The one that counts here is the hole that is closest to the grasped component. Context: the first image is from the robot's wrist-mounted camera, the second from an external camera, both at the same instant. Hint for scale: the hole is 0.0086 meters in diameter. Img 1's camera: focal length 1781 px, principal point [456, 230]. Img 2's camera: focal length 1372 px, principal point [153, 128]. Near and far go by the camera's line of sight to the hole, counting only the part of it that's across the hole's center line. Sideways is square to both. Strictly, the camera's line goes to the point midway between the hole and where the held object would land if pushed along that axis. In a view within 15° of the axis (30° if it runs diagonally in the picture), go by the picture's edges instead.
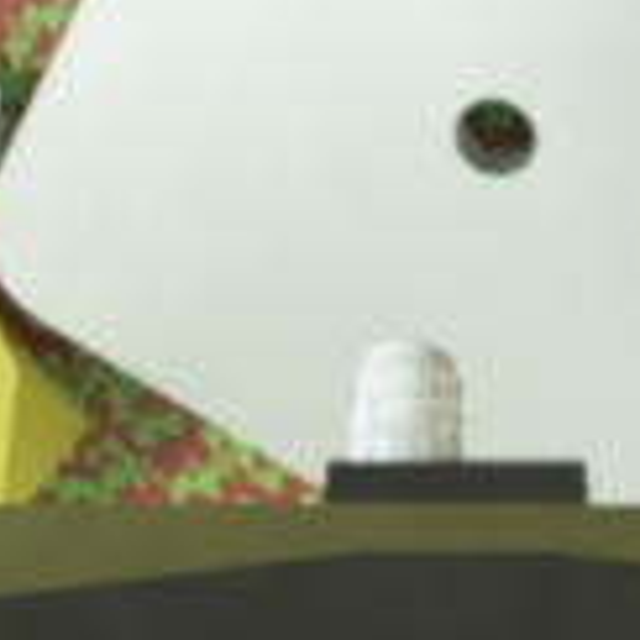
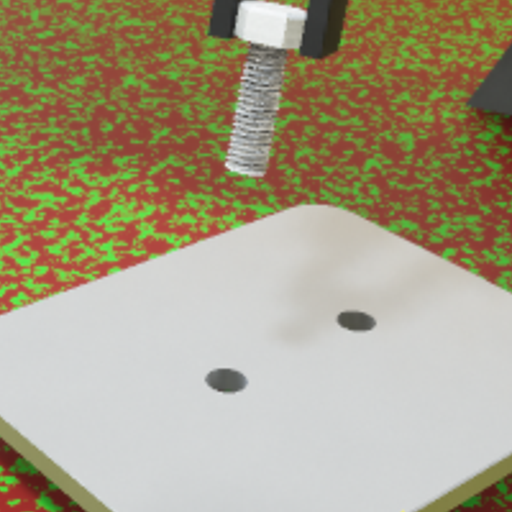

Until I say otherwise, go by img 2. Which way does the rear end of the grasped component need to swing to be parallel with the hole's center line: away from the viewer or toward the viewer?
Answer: toward

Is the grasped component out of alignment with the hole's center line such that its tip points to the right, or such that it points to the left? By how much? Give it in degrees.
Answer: 6.0° left

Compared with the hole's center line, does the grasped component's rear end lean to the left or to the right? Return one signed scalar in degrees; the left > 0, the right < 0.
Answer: -6.0

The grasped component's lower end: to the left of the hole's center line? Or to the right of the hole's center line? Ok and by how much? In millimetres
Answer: 0.6 mm right

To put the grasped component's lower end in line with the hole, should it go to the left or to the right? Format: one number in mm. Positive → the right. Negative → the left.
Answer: -0.6

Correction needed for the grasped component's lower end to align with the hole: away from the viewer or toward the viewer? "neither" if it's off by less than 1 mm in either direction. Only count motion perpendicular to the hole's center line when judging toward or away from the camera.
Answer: toward

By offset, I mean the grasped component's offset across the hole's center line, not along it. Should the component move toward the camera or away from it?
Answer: toward
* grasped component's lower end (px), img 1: [410, 379]
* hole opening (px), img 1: [494, 137]
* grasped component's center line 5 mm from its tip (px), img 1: [408, 418]
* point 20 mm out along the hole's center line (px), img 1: [449, 228]
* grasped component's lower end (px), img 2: [245, 169]
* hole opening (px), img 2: [226, 380]
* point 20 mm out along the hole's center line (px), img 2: [233, 293]
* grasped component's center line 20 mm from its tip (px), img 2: [265, 66]
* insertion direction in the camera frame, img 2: [-0.04, 0.92, 0.40]
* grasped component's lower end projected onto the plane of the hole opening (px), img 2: [230, 373]
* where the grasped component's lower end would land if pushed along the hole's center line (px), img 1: [521, 138]
